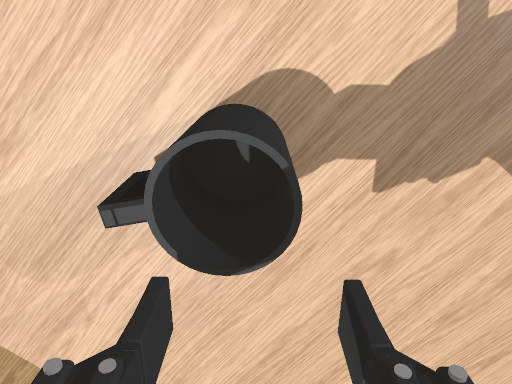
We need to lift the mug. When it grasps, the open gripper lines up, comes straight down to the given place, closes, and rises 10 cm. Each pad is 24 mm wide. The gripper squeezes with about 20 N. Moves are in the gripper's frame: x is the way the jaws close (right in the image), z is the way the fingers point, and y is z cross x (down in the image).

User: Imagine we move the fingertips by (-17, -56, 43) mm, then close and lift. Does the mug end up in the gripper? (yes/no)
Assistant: yes

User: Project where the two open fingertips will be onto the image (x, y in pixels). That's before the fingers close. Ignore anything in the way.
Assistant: (148, 145) and (296, 147)

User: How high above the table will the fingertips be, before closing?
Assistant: 65 mm

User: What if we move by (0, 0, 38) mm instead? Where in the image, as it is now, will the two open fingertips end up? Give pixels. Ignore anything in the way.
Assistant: (189, 254) and (324, 256)

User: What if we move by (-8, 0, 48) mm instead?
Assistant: (177, 244) and (306, 247)

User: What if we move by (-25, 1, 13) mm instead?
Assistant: (121, 285) and (276, 288)

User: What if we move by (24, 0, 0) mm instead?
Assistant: (231, 304) and (399, 307)

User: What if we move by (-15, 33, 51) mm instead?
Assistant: (170, 292) and (289, 294)

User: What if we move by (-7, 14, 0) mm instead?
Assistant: (157, 331) and (320, 334)

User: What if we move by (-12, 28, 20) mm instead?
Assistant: (161, 323) and (301, 326)
